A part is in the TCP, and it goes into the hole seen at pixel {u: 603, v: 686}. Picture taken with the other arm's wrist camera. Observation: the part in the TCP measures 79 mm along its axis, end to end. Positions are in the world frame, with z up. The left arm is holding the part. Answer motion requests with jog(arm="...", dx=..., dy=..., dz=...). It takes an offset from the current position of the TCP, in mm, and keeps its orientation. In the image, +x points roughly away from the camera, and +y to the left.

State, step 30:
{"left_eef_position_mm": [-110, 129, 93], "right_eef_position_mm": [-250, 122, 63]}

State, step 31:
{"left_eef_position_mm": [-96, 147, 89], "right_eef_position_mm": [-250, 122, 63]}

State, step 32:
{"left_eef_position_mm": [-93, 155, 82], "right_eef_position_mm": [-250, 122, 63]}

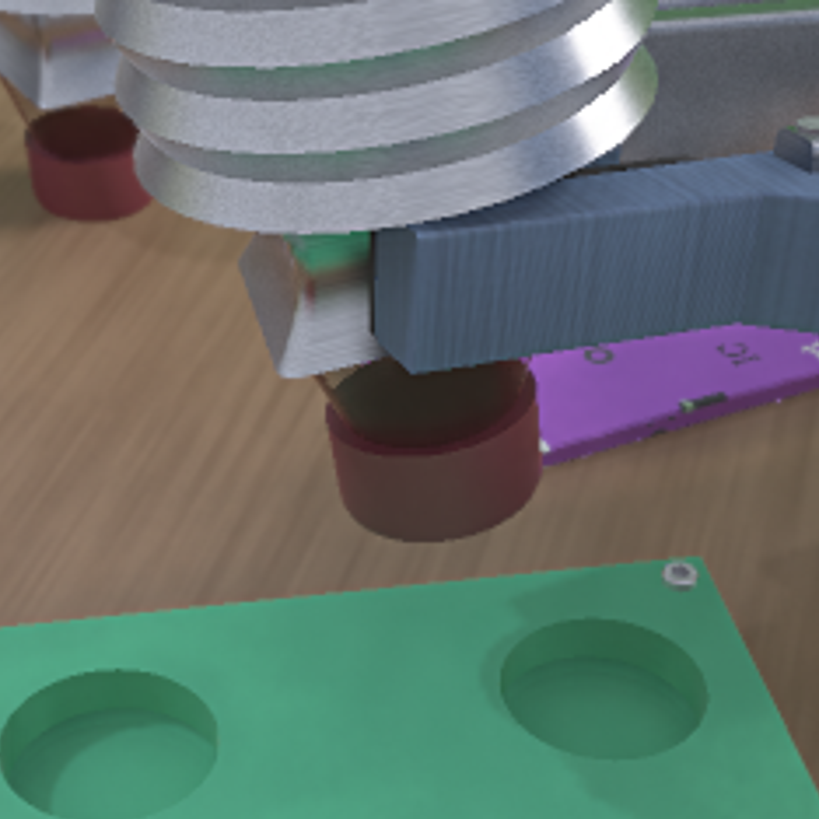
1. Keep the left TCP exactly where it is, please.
jog(arm="left", dx=0, dy=0, dz=0)
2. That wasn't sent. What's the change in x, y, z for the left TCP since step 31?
[3, 8, -7]
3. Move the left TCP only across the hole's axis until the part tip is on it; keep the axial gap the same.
jog(arm="left", dx=-5, dy=-25, dz=0)
